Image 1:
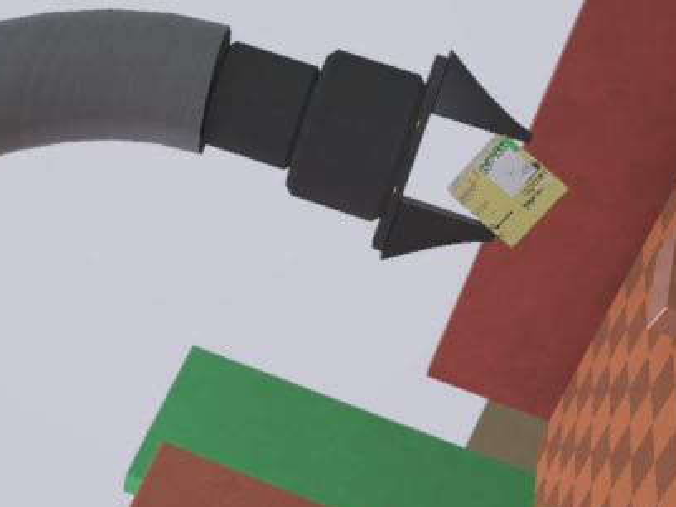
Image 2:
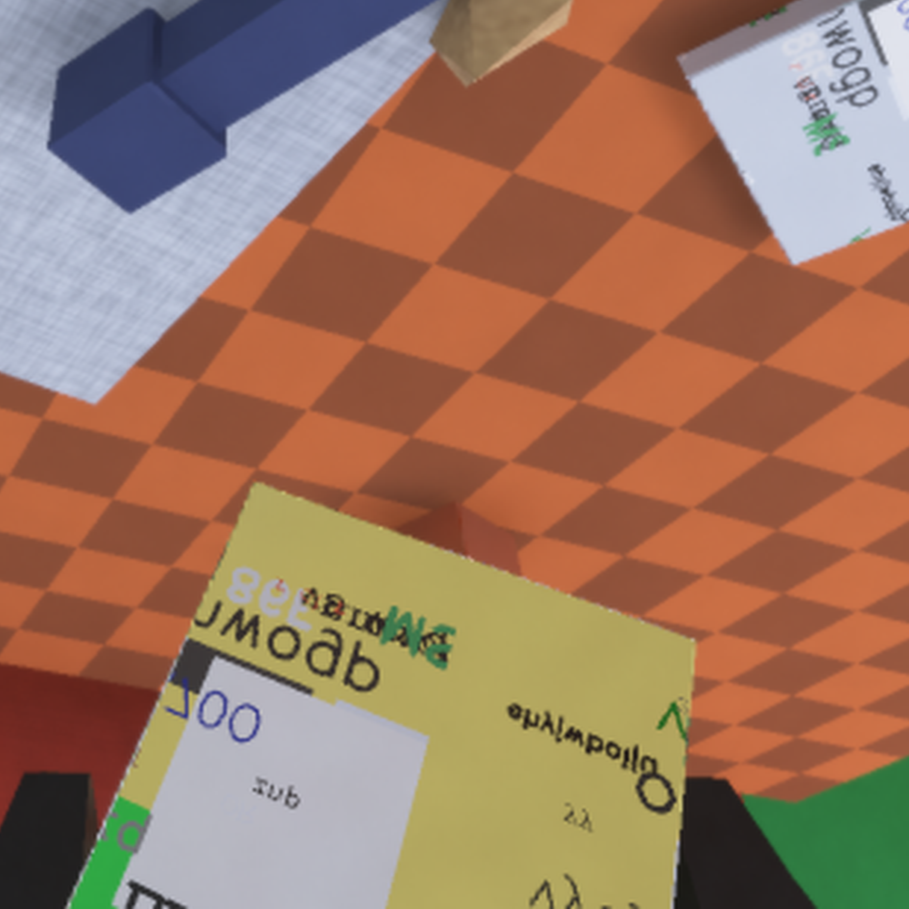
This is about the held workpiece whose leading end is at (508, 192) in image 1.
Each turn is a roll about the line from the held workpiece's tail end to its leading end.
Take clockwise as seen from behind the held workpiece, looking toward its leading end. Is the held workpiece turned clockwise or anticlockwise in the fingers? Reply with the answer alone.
Anticlockwise
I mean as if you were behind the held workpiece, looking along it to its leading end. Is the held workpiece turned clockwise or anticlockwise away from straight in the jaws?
Anticlockwise
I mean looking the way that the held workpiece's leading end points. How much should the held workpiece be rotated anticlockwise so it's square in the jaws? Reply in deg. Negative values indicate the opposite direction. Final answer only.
-23
